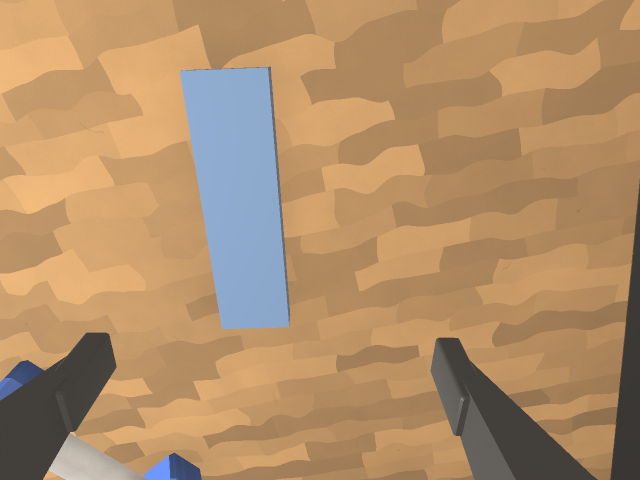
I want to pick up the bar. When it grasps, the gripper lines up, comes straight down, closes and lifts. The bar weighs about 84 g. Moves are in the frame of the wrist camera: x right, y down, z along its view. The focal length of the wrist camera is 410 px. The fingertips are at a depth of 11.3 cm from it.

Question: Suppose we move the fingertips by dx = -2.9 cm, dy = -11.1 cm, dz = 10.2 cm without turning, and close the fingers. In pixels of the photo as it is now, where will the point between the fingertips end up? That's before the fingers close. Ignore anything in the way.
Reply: [239, 87]

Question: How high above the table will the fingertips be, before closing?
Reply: 0.5 cm

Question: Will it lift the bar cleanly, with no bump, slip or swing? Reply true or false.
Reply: true

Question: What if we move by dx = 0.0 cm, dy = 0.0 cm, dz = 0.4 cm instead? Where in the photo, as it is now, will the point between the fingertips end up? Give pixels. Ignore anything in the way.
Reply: [276, 348]

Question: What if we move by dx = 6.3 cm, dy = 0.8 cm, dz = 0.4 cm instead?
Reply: [498, 376]

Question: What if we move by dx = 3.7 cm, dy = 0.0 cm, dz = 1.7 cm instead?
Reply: [396, 338]

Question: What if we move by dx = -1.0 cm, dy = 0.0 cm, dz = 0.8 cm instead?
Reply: [245, 345]

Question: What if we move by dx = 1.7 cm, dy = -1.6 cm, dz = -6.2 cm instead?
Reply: [355, 361]

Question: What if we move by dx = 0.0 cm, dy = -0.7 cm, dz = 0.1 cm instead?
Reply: [274, 325]

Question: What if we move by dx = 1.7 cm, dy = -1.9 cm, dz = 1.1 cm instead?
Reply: [335, 280]

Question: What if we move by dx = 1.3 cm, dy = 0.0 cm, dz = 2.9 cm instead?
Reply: [321, 329]
